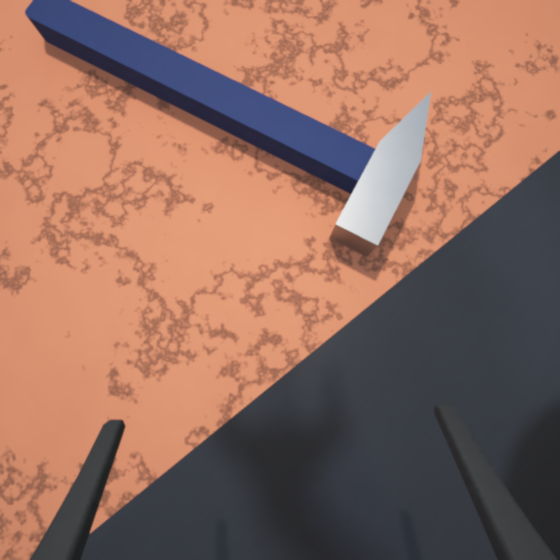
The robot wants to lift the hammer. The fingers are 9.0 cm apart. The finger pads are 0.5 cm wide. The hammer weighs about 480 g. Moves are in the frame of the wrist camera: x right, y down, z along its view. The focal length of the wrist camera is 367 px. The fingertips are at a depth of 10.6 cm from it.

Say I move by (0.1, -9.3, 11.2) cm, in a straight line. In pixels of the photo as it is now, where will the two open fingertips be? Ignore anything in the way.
(206, 193) and (357, 187)

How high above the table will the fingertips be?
1.4 cm

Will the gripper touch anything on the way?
Yes
